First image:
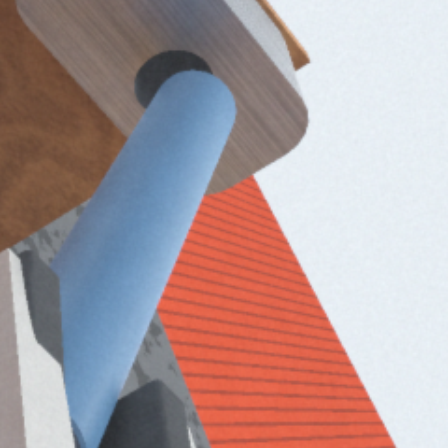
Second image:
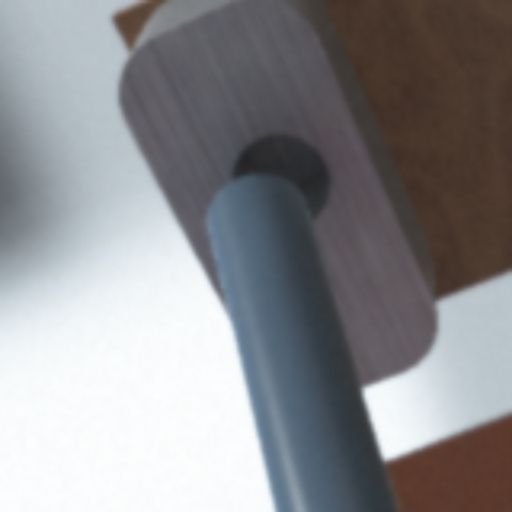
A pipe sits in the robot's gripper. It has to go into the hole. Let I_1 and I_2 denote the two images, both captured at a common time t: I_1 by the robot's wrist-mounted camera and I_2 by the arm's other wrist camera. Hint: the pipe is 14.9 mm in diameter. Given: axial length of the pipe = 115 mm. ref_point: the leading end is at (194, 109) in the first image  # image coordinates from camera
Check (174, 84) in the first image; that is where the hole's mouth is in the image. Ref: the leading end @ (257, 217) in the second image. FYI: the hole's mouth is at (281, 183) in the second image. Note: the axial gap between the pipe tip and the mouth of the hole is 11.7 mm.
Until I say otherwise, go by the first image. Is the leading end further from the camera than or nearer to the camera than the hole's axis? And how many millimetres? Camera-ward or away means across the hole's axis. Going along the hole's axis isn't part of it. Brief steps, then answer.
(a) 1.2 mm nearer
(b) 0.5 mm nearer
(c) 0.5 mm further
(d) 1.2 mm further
The first image: leading end at (194, 109), hole at (174, 84)
The second image: leading end at (257, 217), hole at (281, 183)
Let g be the gap along the axis, d the offset away from the first image's camera, and s the offset to the right in the first image
s ≈ 2.9 mm
In the first image it looks 5.1 mm out along the axis: 0.53 g + 0.85 d - 0.01 s = 5.1
In the second image it looks 5.3 mm out along the axis: 0.32 g - 0.94 d + 0.14 s = 5.3
Solving: g = 11.7 mm, d = -1.2 mm
So: a
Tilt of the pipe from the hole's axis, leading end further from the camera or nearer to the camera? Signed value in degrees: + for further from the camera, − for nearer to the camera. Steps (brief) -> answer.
Leading end at (194, 109)
50 mm back along its center line: (140, 214)
If it were straight, that would be at (230, 288)
The difference has a component of 73.8 px nearer to the camera
At about 5.25 px/mm, that's 73.8 / 5.25 = 14.1 mm
Its back end leans asin(14.1 / 50) = 16° that way, so its leading end points further from the camera
So: 16
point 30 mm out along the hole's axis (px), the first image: (190, 176)
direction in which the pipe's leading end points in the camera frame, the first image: [0.29, -0.32, 0.90]
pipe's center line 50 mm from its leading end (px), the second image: (322, 458)
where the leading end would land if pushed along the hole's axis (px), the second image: (262, 190)
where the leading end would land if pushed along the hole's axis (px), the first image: (188, 76)
